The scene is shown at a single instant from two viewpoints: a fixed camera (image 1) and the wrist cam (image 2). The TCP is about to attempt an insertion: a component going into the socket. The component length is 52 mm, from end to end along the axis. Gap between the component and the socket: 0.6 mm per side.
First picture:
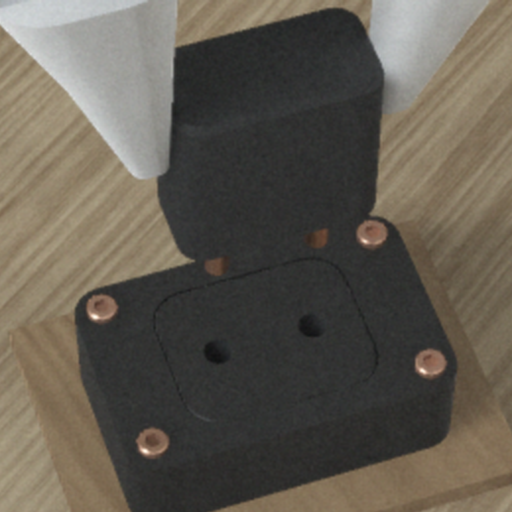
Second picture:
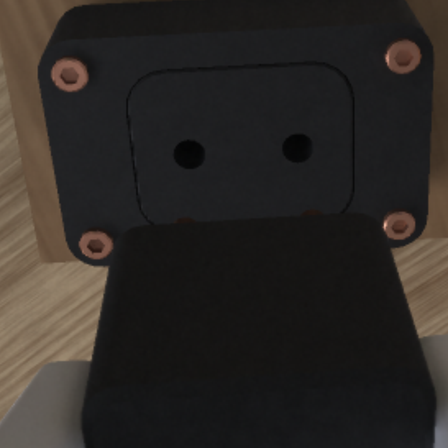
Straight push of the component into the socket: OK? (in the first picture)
Yes. It's lined up and straight, so slide it straight in.
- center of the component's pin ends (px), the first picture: [266, 253]
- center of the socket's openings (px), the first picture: [265, 338]
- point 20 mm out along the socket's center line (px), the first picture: [266, 276]
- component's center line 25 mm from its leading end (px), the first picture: [267, 168]
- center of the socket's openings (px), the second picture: [243, 151]
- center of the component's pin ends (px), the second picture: [249, 224]
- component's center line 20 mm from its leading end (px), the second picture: [253, 295]
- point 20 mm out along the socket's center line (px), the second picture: [247, 203]
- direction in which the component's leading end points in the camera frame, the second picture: [-0.08, -0.49, 0.87]
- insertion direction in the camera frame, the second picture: [-0.08, -0.49, 0.87]
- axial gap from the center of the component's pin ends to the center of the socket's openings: 27 mm
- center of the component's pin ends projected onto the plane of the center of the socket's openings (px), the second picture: [244, 151]
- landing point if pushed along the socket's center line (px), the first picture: [265, 338]
